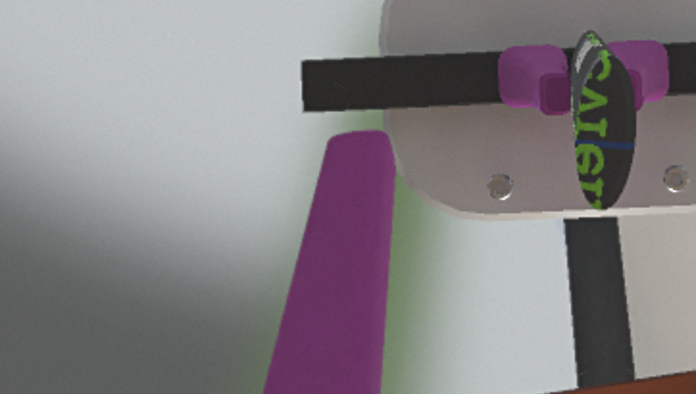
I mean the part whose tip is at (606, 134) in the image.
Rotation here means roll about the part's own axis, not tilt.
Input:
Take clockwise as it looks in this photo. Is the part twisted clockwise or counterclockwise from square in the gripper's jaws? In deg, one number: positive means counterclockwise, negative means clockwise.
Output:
-6.5
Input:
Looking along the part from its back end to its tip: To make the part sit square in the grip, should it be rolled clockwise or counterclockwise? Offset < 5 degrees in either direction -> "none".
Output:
Clockwise
